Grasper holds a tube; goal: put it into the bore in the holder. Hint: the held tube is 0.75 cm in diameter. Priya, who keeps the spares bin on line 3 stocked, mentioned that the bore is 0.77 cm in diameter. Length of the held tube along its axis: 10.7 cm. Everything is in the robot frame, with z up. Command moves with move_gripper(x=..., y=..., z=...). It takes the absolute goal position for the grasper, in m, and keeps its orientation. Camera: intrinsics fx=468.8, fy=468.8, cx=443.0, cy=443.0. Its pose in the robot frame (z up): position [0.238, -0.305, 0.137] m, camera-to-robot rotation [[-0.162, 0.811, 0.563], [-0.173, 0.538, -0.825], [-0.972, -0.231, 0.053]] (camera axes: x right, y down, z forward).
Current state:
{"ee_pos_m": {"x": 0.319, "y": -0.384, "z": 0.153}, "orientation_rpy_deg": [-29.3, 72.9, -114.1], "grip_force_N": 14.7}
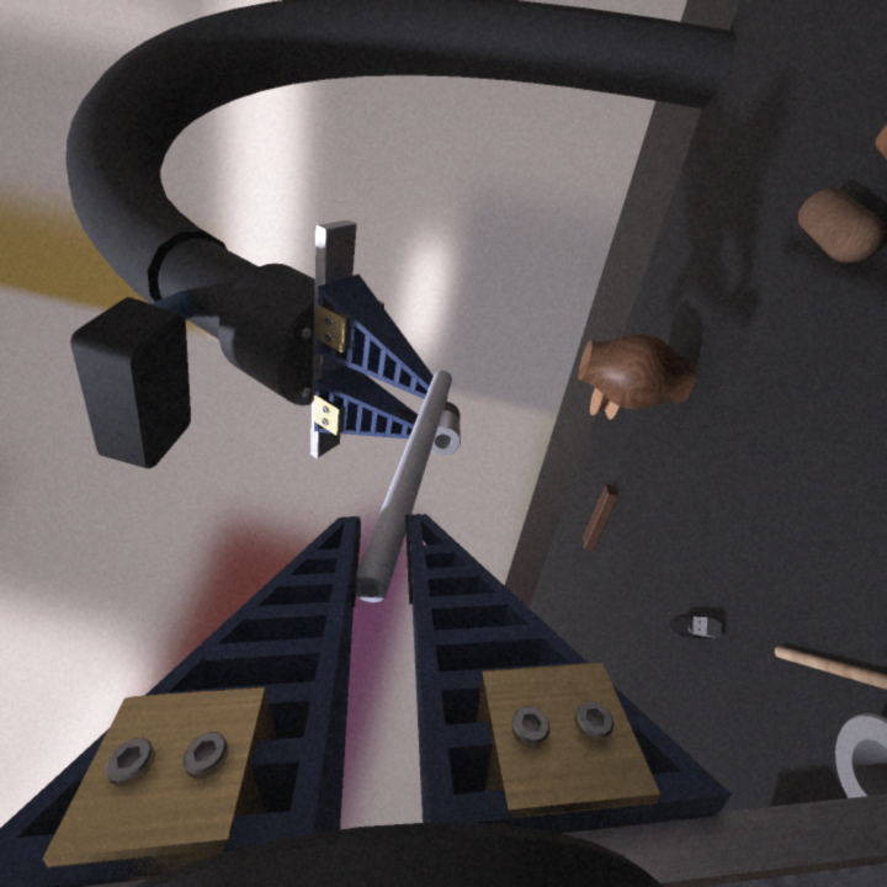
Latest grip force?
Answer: 14.7 N
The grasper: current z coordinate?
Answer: 0.153 m
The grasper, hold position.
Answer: move_gripper(x=0.319, y=-0.384, z=0.153)
